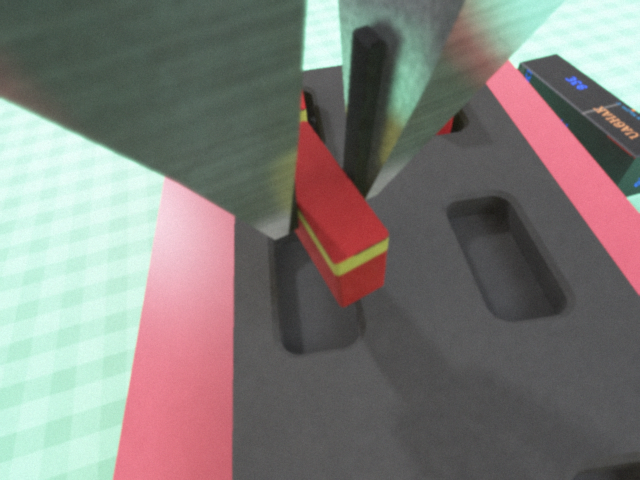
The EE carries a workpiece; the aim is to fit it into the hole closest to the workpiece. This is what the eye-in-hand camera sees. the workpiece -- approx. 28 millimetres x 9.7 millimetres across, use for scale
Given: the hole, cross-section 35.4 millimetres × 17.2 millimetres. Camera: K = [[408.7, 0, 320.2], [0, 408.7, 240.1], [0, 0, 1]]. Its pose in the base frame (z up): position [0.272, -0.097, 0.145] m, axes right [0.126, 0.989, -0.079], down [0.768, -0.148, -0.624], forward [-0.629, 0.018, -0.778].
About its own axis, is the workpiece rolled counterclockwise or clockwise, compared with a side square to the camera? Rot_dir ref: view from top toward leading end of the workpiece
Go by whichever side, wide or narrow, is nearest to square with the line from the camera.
Counterclockwise

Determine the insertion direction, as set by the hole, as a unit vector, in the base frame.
[0.00, 0.00, -1.00]

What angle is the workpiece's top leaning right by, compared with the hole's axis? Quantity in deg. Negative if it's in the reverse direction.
-2

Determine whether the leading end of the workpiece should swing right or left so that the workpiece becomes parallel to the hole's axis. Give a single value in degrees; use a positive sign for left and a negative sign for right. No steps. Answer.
+2

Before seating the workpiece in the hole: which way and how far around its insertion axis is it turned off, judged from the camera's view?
counterclockwise 20°

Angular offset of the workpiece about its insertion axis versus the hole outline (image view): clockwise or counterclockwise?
counterclockwise

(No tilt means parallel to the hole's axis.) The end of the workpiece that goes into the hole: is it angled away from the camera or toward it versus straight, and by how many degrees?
Away from the camera, 11°

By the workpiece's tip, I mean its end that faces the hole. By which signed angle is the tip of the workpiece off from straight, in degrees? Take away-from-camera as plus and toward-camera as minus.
+11°

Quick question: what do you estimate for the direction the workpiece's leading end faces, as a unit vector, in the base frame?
[-0.18, 0.04, -0.98]

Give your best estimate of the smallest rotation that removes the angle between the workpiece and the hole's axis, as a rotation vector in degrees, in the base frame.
[-2, -11, 0]
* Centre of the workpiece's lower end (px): (328, 241)
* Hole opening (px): (312, 276)
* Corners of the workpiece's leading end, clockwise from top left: (278, 203), (317, 184), (385, 284), (341, 309)
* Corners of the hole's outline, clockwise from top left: (271, 225), (337, 215), (363, 342), (280, 355)
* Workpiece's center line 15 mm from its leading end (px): (321, 201)
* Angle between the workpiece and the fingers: 6°
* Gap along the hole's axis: 1.24 cm
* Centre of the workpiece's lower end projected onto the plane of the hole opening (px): (331, 274)
